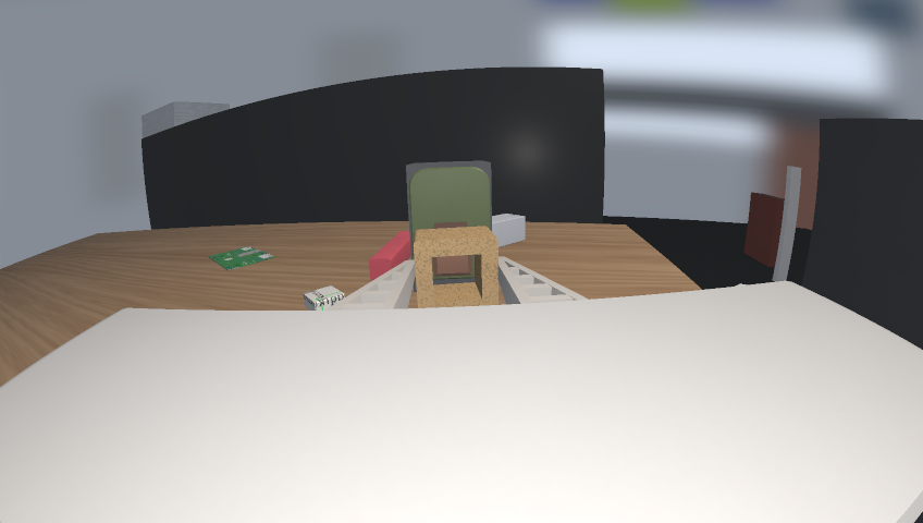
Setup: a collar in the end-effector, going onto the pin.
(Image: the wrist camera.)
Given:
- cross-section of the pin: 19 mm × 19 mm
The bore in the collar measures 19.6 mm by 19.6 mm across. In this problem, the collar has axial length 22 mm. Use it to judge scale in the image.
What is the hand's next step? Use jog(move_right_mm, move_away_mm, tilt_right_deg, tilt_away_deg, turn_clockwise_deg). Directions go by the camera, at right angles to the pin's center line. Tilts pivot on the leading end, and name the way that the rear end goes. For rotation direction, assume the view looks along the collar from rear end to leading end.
jog(-0.1, 0.9, -3, 0, 0)
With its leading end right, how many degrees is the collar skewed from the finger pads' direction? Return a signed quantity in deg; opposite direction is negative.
-4
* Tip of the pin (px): [452, 258]
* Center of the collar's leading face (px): [453, 263]
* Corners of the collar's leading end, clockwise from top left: [414, 229], [488, 225], [489, 294], [419, 299]
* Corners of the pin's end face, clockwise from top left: [436, 244], [467, 242], [468, 272], [437, 273]
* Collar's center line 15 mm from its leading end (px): [456, 273]
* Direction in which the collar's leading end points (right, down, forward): [-0.10, -0.29, 0.95]
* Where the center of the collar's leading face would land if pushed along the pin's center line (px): [452, 256]
